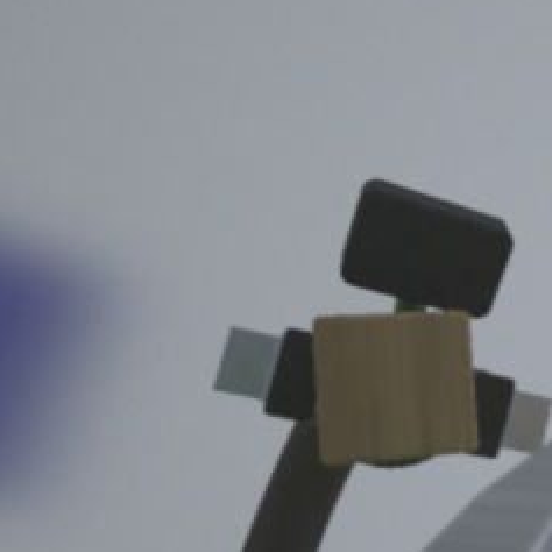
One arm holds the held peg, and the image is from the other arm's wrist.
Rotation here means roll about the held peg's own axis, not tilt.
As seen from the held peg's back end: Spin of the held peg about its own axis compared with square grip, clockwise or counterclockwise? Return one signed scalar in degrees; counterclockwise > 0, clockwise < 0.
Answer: -17.2
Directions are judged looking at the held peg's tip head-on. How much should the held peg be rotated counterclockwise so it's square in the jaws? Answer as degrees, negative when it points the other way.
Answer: -17.2
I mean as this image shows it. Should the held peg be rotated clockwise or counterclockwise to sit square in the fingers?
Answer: clockwise
